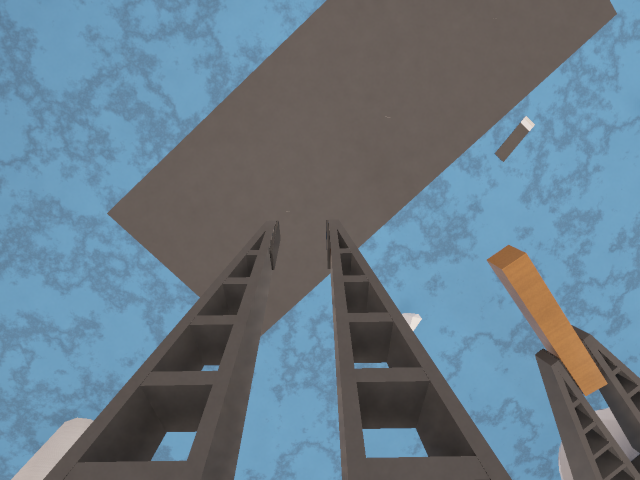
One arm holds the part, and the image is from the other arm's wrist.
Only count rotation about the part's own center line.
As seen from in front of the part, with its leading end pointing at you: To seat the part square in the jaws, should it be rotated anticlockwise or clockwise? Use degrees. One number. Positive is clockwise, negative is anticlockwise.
-8

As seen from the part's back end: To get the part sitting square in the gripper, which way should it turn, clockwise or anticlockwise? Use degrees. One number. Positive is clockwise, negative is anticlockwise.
8

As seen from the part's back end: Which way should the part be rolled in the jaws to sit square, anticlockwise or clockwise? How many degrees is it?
Clockwise, 8°
